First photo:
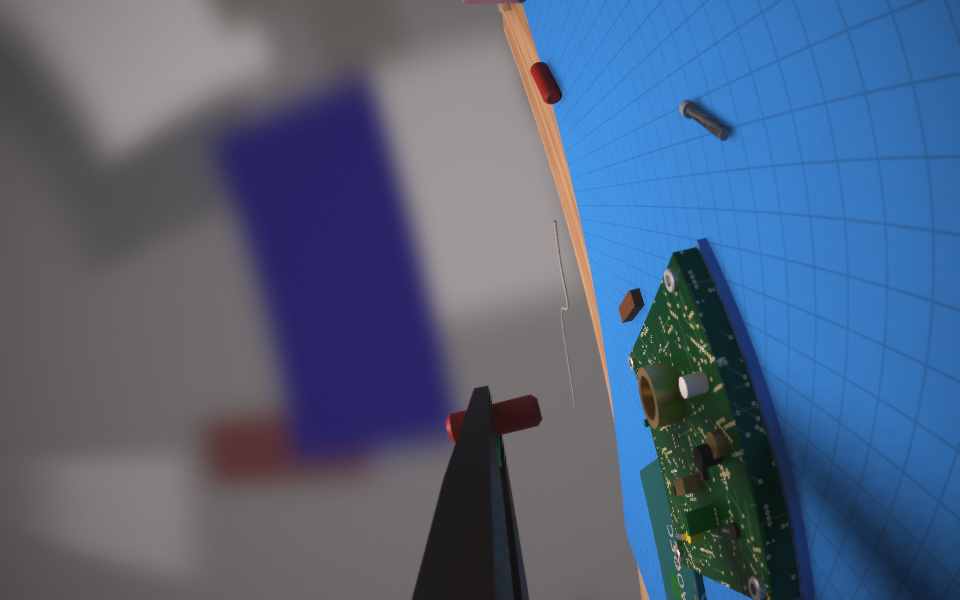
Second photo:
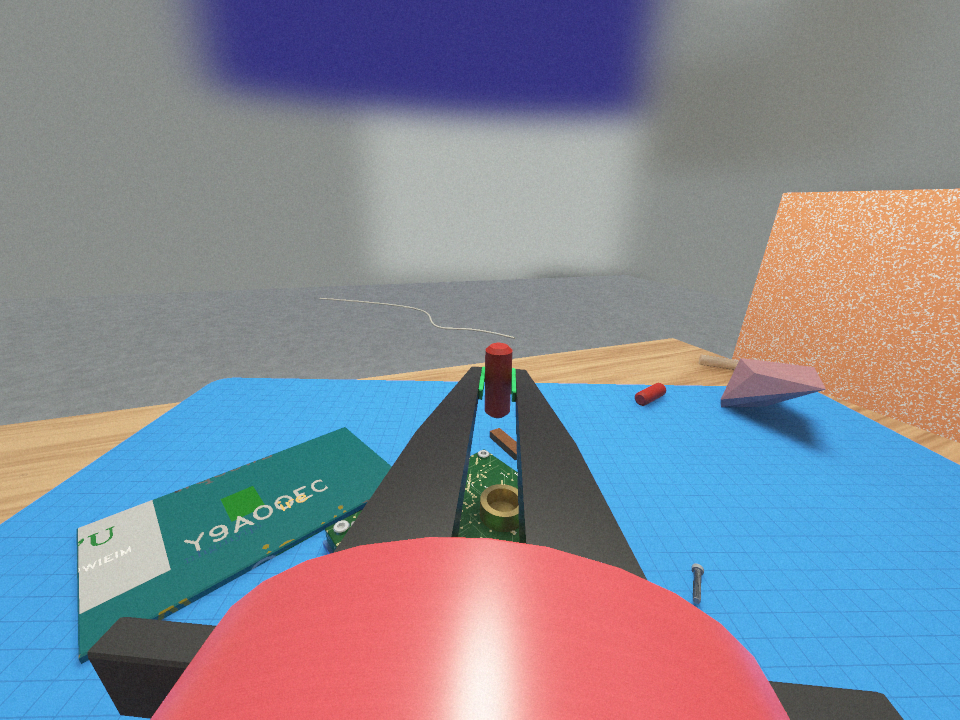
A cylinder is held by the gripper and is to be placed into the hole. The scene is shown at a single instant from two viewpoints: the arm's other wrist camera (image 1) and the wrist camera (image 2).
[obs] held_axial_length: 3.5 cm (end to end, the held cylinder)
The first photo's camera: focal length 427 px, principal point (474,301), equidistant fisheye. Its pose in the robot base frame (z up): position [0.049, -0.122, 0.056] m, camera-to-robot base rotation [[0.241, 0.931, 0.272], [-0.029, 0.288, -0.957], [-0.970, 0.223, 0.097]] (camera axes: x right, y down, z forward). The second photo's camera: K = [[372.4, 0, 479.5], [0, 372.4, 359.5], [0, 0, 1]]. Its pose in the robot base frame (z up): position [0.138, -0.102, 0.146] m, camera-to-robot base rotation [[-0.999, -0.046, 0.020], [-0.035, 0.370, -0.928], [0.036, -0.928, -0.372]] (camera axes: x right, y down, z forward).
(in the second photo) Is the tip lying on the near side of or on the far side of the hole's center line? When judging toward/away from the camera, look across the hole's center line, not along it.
Far side

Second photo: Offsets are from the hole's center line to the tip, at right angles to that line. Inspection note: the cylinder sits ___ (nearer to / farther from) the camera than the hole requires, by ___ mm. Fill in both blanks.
Farther from, 16.8 mm

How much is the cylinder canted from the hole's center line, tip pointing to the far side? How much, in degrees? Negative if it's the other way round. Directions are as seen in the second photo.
+1

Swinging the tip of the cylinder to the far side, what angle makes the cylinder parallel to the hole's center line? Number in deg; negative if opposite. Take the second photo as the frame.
-1

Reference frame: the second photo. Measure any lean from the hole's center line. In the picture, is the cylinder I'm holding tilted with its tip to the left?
No
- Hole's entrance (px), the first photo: (647,398)
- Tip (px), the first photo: (539,408)
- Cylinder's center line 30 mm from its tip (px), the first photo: (461,427)
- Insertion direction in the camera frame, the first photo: [0.97, -0.22, -0.10]
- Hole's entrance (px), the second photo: (502,499)
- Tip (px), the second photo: (497,413)
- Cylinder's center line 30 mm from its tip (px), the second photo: (498,355)
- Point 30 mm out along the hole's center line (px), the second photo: (506,445)
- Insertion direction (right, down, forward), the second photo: [-0.04, 0.93, 0.37]
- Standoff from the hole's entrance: 36.0 mm
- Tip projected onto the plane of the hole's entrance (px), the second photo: (493,475)
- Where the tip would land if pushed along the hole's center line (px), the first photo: (633,386)
